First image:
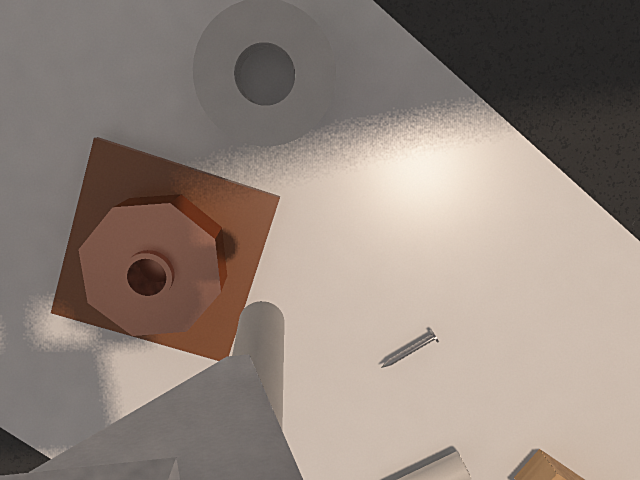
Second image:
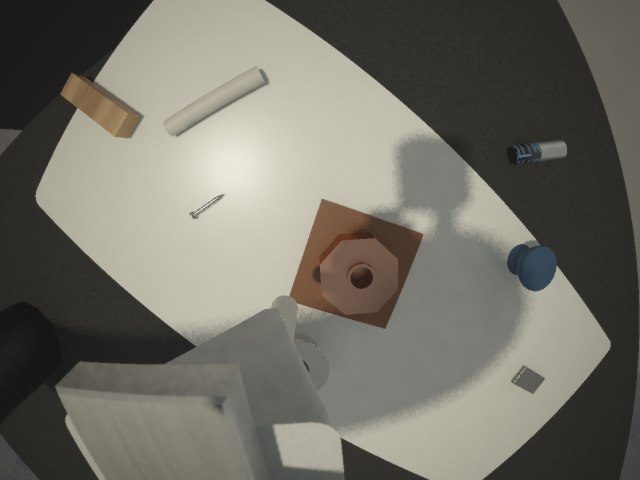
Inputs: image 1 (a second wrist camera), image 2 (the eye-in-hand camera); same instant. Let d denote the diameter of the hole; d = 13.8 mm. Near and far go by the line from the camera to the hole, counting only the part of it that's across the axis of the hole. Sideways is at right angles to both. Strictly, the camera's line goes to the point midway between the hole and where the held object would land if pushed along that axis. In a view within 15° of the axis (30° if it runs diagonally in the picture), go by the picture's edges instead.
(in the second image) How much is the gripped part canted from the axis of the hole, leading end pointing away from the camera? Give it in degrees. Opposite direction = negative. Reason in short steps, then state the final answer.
Leading end at [284, 308]
10 mm back along its center line: [282, 315]
If it were straight, that would be at [282, 316]
The difference has a component of 1.4 px closer to the camera
At about 2.03 px/mm, that's 1.4 / 2.03 = 0.7 mm
Its tail end leans asin(0.7 / 10) = 4° that way, so its leading end points farther from the camera
Final answer: 4
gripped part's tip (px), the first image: [261, 322]
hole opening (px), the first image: [146, 277]
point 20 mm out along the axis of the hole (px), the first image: [130, 295]
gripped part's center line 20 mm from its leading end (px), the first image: [258, 357]
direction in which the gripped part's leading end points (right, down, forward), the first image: [-0.05, -0.30, 0.95]
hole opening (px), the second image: [361, 278]
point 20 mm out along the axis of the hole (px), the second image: [366, 289]
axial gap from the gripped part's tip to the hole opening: 44.8 mm
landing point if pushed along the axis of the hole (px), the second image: [290, 278]
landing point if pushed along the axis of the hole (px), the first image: [268, 275]
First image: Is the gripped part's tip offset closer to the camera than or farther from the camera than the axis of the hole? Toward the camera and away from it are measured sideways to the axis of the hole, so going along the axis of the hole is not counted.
closer
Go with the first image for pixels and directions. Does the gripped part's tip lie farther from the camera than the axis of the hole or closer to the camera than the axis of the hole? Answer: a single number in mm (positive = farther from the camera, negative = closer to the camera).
-20.0
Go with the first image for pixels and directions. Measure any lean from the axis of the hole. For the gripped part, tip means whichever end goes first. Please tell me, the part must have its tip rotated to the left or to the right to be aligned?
To the right.
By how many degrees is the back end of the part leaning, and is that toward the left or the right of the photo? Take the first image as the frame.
2°, toward the right.
